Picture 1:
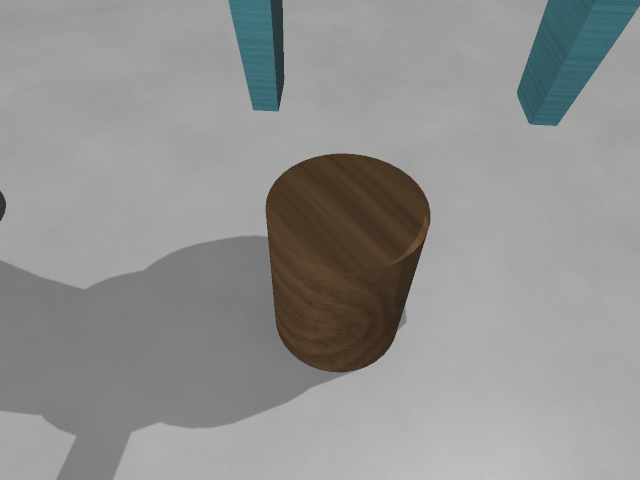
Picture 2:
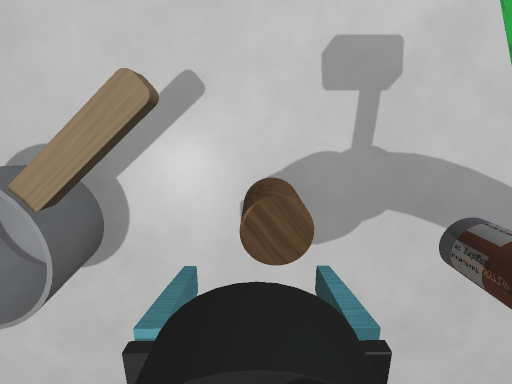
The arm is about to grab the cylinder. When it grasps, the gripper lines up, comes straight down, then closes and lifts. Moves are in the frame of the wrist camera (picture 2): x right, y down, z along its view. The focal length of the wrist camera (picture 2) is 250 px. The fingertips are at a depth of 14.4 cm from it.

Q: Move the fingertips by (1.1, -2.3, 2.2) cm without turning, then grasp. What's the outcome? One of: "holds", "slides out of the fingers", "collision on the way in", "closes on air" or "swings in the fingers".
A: holds
